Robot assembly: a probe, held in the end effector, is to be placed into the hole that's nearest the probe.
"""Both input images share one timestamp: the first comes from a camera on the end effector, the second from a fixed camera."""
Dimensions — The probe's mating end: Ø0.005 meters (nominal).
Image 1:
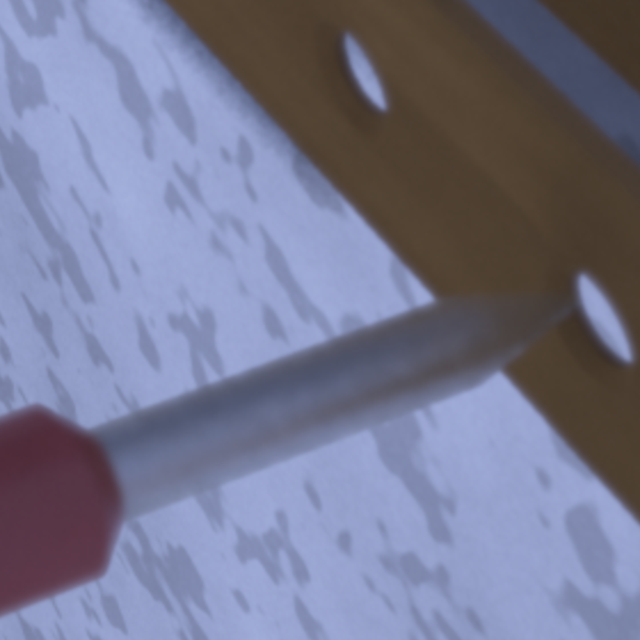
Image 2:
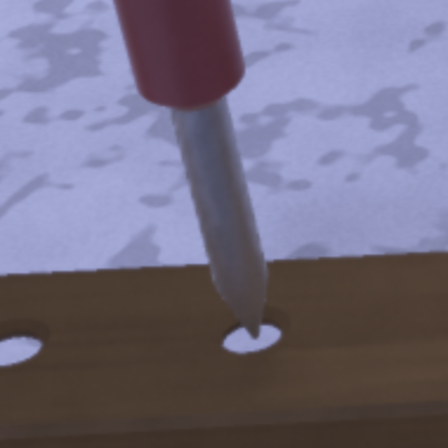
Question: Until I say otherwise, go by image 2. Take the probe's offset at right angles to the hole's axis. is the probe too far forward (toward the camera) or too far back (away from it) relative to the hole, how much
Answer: too far forward, 1.9 mm
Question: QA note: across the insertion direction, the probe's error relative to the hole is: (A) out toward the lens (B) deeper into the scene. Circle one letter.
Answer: A
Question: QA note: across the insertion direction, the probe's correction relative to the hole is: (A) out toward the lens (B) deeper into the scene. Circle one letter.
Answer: B
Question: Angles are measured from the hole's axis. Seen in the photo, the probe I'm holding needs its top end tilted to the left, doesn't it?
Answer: No
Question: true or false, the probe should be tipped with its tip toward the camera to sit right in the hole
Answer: true
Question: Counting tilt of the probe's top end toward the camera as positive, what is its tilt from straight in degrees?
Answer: 8°
